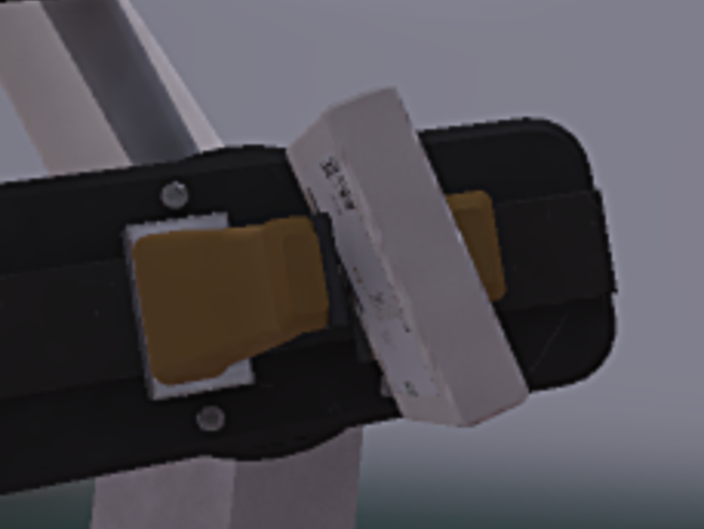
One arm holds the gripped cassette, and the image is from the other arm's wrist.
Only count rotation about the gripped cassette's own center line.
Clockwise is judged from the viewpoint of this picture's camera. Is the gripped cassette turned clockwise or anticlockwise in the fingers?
anticlockwise

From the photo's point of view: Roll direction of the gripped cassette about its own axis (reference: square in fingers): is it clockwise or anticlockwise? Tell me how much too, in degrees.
anticlockwise, 14°

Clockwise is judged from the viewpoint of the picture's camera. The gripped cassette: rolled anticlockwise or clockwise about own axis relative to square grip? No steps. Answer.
anticlockwise

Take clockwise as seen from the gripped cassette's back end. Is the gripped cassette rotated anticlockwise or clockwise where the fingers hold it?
clockwise
